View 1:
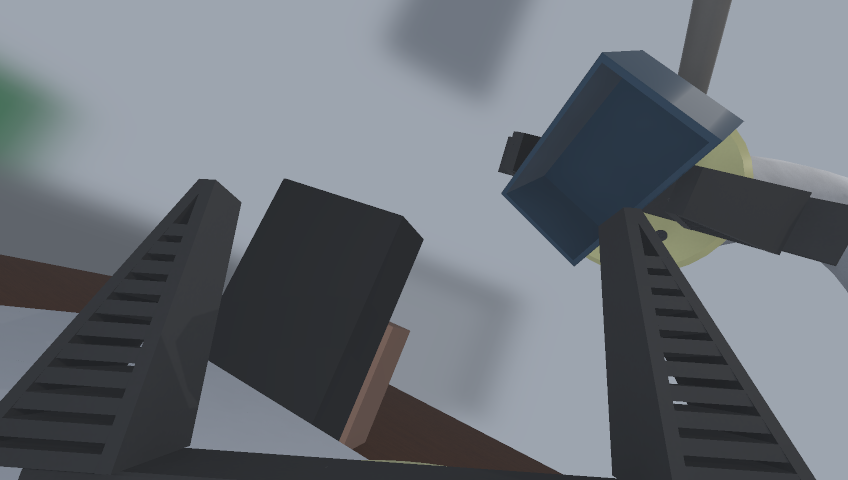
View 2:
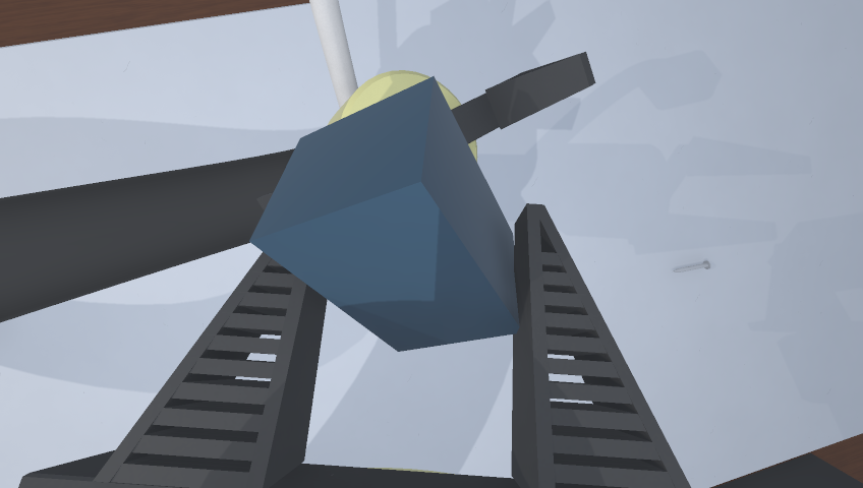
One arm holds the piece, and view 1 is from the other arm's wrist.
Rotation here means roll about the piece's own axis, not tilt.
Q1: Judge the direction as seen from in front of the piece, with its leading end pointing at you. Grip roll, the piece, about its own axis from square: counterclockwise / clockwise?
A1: clockwise
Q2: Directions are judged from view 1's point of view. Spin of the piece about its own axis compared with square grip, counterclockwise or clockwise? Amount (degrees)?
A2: clockwise, 29°
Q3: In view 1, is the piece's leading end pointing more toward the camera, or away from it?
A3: toward
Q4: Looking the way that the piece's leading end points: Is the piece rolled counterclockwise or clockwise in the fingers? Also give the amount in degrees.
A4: counterclockwise, 29°
